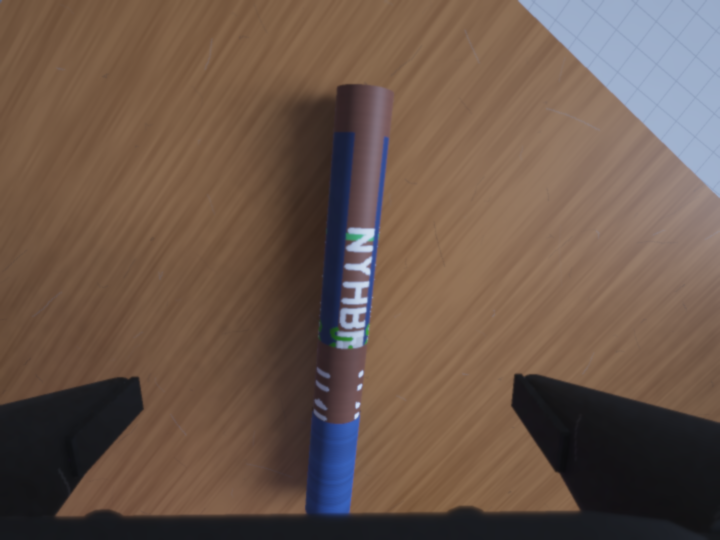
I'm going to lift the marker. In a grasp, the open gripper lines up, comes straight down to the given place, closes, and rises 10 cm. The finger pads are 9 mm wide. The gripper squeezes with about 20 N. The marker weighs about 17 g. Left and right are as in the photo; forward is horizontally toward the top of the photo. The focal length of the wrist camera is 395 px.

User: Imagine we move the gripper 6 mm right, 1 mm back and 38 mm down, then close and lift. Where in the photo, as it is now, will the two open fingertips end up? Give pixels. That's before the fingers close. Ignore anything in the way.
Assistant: [222, 331] and [486, 330]

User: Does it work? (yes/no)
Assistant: yes
